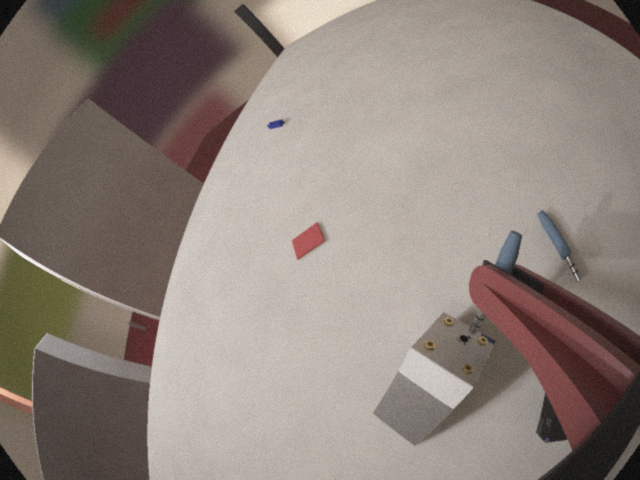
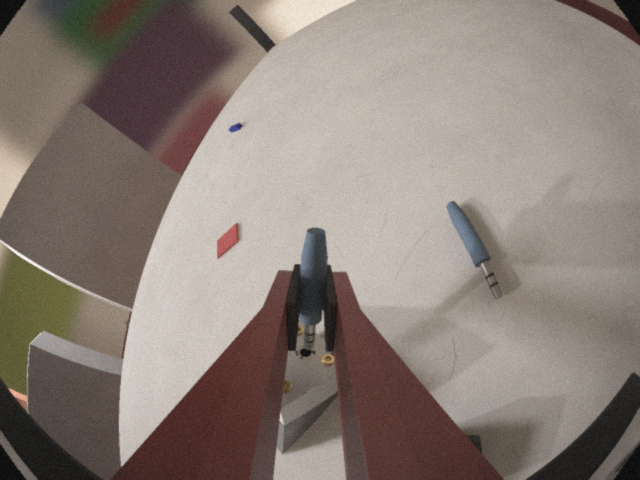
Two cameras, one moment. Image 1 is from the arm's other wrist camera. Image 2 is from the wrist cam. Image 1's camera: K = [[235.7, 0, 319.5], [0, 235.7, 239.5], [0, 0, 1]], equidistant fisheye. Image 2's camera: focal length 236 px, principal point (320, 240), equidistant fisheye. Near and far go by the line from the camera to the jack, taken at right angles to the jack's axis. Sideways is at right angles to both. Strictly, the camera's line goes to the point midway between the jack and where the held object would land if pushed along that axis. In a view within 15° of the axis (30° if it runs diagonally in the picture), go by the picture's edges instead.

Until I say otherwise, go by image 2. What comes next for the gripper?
Move the held audio plug 1.1 mm to the left and 1.0 mm away from the viewer. Then push it straight in.
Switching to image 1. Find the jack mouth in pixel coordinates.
(464, 338)
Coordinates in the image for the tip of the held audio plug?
(471, 332)
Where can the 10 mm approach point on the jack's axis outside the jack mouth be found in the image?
(474, 320)
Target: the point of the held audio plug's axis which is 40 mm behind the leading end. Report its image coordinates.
(514, 238)
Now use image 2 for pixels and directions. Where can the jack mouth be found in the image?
(305, 352)
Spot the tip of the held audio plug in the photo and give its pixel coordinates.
(308, 347)
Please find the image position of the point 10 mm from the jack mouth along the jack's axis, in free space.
(305, 334)
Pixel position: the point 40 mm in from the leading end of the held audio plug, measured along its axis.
(315, 237)
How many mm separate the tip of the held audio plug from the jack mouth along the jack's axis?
4.5 mm
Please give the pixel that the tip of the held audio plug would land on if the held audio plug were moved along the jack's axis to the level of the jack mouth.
(308, 354)
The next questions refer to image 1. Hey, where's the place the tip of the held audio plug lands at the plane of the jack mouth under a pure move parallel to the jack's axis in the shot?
(467, 340)
